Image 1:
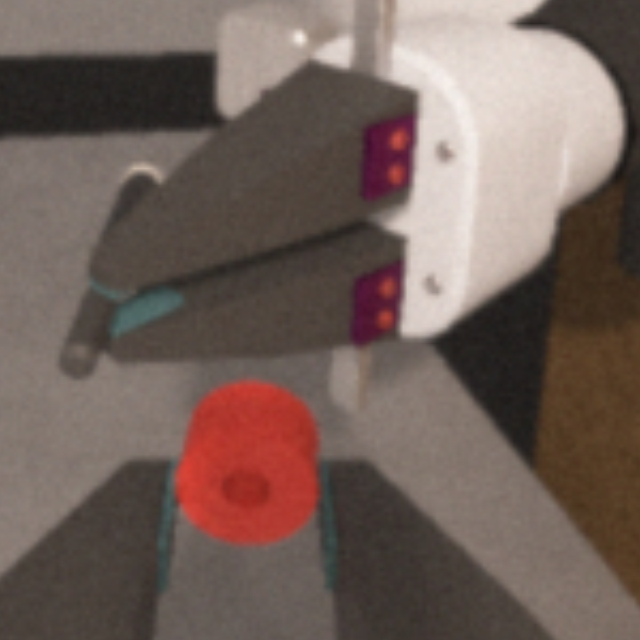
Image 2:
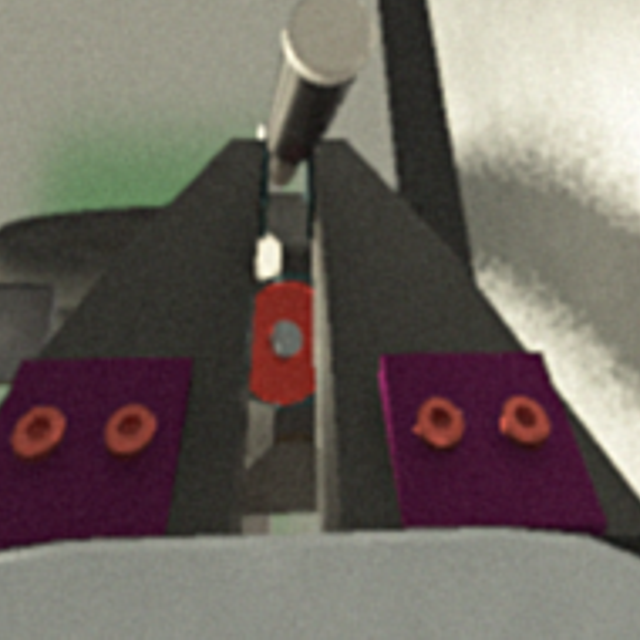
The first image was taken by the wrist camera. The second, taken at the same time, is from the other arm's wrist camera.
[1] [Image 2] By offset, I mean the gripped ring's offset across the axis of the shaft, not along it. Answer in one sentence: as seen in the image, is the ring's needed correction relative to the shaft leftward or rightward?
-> Its needed correction is leftward.
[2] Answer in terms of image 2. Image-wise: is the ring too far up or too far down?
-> Too far down
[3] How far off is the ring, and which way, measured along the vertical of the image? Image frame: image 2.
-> 29.3 mm toward the bottom
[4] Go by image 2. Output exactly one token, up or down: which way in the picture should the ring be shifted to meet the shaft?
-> up
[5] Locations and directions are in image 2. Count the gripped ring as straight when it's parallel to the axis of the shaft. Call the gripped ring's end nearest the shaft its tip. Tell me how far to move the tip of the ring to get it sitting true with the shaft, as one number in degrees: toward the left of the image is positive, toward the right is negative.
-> -7°
